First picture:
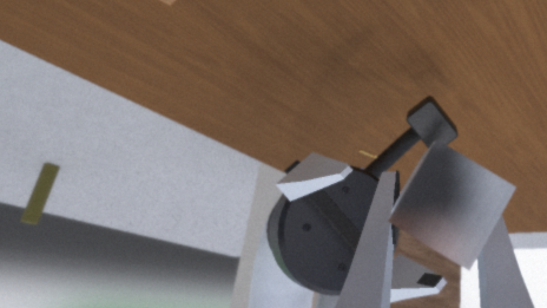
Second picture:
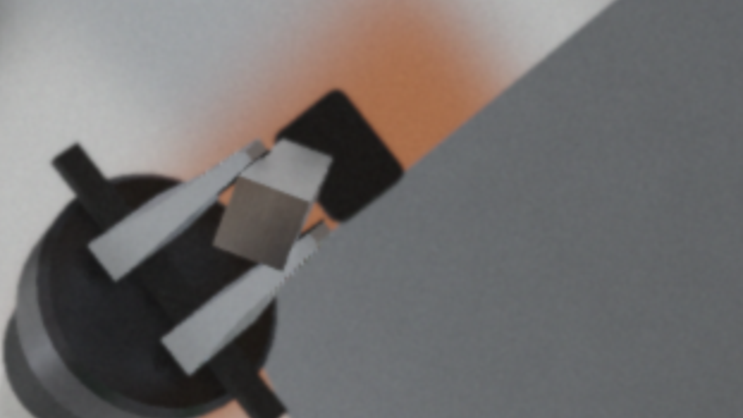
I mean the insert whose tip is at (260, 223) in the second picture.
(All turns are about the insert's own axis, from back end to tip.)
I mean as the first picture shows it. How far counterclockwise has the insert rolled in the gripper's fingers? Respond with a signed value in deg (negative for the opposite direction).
-31
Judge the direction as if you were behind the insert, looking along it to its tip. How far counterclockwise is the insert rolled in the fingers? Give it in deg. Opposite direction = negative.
-31
